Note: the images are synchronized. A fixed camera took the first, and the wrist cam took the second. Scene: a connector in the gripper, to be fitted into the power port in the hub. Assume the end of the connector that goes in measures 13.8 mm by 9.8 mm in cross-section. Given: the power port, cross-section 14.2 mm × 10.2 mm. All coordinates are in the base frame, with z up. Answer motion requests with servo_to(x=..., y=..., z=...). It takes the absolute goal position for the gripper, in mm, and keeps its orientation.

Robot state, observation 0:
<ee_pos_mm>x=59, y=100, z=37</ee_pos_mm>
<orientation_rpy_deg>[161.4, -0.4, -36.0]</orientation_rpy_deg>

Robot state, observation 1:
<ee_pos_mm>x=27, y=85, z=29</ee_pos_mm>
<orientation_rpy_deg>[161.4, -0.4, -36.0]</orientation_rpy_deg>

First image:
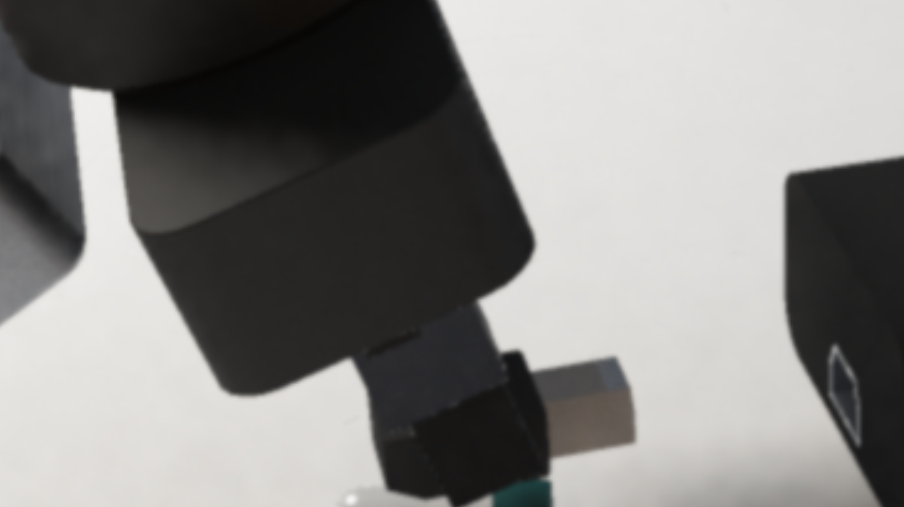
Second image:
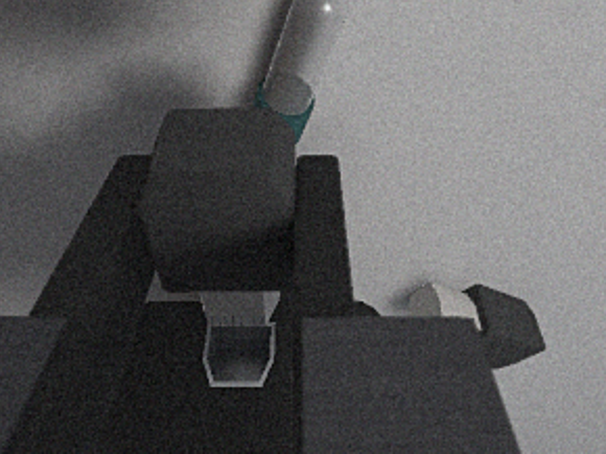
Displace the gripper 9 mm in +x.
servo_to(x=36, y=85, z=29)
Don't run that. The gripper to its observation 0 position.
servo_to(x=59, y=100, z=37)
